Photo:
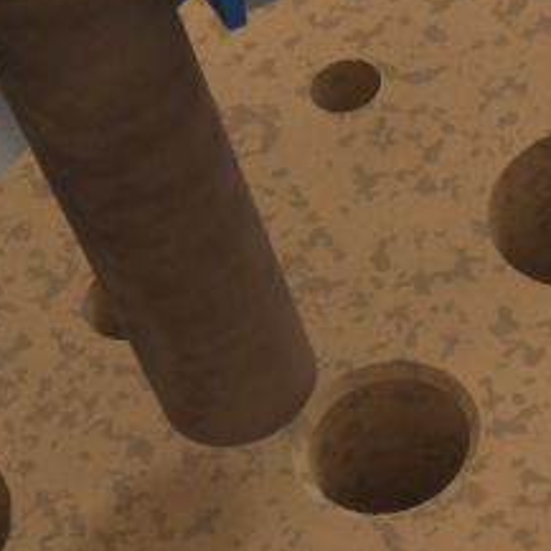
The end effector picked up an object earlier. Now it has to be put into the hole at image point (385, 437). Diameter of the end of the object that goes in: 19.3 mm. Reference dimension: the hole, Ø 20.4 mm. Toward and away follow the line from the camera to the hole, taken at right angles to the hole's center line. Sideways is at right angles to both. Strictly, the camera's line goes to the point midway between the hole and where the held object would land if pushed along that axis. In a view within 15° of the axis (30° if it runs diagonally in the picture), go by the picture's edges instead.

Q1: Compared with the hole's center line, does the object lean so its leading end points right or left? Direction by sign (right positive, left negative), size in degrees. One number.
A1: 0
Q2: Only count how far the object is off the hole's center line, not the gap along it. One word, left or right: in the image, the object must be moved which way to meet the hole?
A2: right
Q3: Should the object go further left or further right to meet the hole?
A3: right
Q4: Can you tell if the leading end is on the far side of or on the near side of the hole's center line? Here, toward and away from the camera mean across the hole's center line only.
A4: far side
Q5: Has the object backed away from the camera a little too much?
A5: Yes
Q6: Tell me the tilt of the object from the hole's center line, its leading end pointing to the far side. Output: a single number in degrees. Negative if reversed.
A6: -1
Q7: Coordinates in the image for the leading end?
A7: (239, 381)
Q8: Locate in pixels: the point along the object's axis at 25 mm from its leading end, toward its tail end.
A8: (177, 245)
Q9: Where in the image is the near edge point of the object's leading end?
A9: (261, 439)
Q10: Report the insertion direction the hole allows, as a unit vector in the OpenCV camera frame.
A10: [0.14, 0.57, 0.81]
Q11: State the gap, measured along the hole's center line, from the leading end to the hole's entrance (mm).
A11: 10
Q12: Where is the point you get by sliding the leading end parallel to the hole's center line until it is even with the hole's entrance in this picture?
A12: (261, 431)
